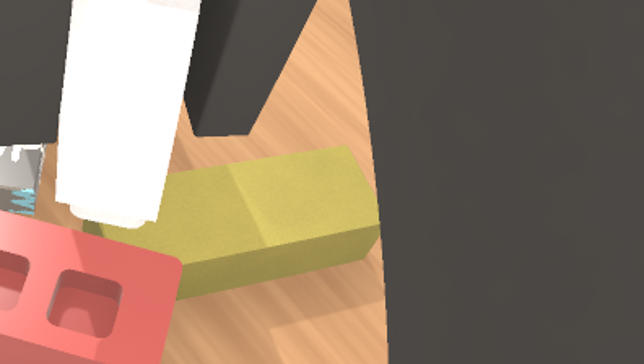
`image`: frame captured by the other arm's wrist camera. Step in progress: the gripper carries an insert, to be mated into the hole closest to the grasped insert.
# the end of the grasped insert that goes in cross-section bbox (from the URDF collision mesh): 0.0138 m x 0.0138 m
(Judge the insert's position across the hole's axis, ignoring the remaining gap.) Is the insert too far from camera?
Yes
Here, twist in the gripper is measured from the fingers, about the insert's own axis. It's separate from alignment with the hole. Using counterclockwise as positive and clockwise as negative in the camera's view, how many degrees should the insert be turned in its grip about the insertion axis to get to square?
+20°
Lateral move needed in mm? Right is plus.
-1.2 mm
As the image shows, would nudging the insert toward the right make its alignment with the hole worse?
Yes
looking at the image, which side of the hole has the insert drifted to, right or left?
right
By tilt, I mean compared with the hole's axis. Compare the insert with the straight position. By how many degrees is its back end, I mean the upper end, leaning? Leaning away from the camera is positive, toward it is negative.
+2°
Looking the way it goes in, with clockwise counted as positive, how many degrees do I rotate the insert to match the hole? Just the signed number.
+3
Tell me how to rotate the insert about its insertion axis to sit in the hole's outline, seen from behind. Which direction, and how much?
Clockwise, 3 degrees
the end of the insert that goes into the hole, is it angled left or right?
right
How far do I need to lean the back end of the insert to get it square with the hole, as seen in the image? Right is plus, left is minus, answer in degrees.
2°
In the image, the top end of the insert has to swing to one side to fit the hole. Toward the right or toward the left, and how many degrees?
Toward the right, 2°
